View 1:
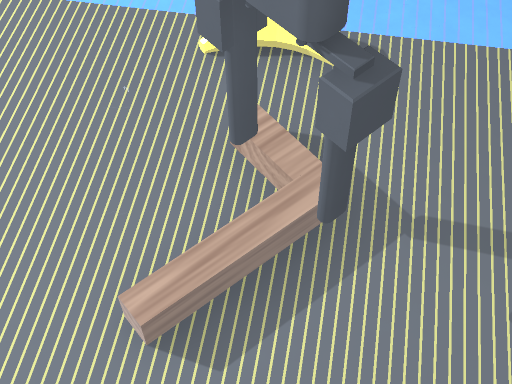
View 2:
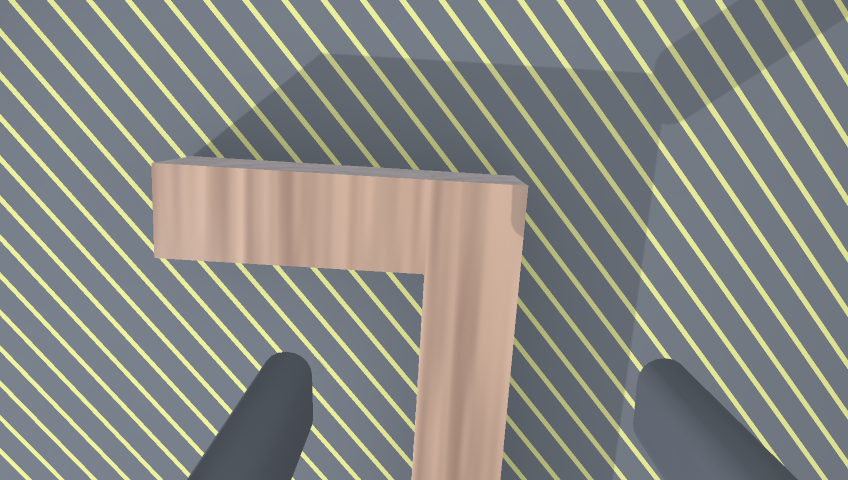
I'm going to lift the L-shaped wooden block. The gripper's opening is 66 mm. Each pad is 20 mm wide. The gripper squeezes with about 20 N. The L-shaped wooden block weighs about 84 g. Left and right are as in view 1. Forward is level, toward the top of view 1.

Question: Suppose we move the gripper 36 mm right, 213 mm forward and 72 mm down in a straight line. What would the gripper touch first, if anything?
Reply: The banana
